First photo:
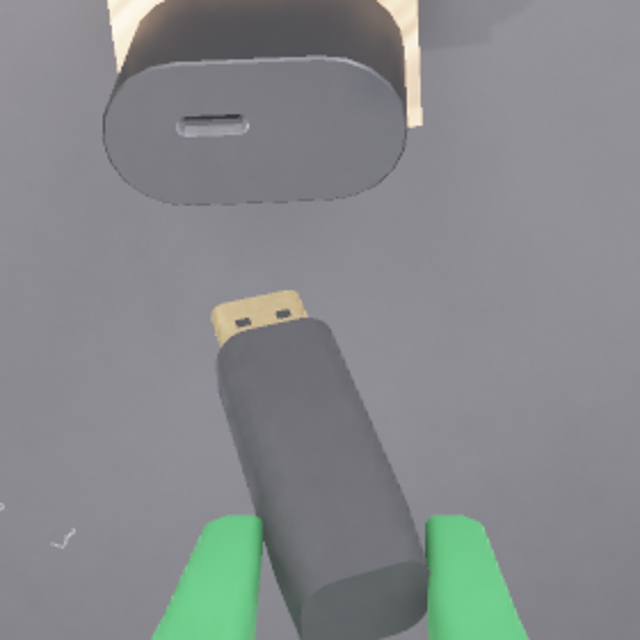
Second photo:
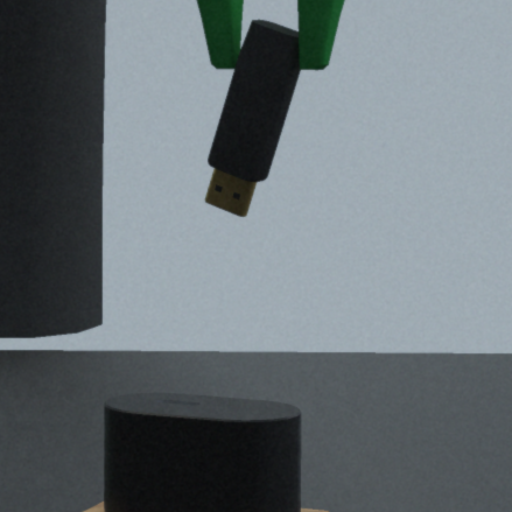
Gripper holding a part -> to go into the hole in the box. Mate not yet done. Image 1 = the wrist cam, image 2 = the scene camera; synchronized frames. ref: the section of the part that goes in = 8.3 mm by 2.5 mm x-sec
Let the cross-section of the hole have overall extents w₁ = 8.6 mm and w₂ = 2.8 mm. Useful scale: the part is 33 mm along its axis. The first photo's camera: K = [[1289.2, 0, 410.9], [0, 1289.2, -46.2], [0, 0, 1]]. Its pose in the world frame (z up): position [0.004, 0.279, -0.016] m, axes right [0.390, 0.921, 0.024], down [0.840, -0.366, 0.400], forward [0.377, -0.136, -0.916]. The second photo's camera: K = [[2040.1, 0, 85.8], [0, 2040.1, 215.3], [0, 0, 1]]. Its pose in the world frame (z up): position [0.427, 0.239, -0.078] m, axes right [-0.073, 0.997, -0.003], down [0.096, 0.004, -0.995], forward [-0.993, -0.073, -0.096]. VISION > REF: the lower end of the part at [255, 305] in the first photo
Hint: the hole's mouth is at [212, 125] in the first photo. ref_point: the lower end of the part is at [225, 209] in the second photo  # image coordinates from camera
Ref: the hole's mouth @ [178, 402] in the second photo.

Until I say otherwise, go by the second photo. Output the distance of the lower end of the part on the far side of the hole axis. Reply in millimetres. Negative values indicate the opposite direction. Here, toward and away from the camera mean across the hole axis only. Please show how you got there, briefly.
The second photo: tip at [225, 209], hole at [178, 402]
The first photo: tip at [255, 305], hole at [212, 125]
Let g be the gap along the axis, d the offset away from the second photo's camera, and s the offset to the right in the second photo
s ≈ 8.1 mm
In the second photo it looks 33.8 mm out along the axis: 0.98 g + 0.19 d = 33.8
In the first photo it looks 15.2 mm out along the axis: 0.53 g - 0.67 d - 0.53 s = 15.2
Solving: g = 34.8 mm, d = -1.6 mm
So: -1.6

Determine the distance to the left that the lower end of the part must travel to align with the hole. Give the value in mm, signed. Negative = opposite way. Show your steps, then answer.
Tip at [225, 209], hole at [178, 402]
Gap along the axis ≈ 34.7 mm
Pushed straight in, it lands at [224, 404]
Its miss has a component of 45.7 px to the right
Scale that way ≈ 5.64 px/mm
Offset = 45.7 / 5.64 = 8.1 mm
So: 8.1

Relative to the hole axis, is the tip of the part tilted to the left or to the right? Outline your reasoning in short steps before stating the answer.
Tip at [225, 209]
30 mm back along its center line: [274, 46]
If it were straight, that would be at [225, 37]
The difference has a component of 48.2 px to the right
At about 5.81 px/mm, that's 48.2 / 5.81 = 8.3 mm
Its tail end leans asin(8.3 / 30) = 16° that way, so its tip points to the left
So: Left

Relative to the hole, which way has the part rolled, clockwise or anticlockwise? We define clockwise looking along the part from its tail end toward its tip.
Clockwise

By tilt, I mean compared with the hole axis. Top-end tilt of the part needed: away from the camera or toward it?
The top end needs tilting 9° away from the camera.

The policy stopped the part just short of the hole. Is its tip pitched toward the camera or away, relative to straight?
Its tip is pitched away from the camera.
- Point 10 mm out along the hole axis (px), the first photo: [201, 173]
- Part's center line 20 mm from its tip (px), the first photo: [314, 467]
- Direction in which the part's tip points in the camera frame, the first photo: [-0.34, -0.40, 0.85]
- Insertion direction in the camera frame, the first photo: [-0.02, -0.40, 0.92]
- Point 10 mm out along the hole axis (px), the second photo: [178, 346]
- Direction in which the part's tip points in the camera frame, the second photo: [-0.26, 0.93, 0.26]
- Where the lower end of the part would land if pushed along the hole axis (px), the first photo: [281, 112]

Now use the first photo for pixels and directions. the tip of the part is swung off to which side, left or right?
left

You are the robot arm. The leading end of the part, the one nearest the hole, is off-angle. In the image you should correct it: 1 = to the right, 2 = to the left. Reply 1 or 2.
1

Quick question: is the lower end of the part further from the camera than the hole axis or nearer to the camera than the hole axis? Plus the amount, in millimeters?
Nearer, 3.3 mm
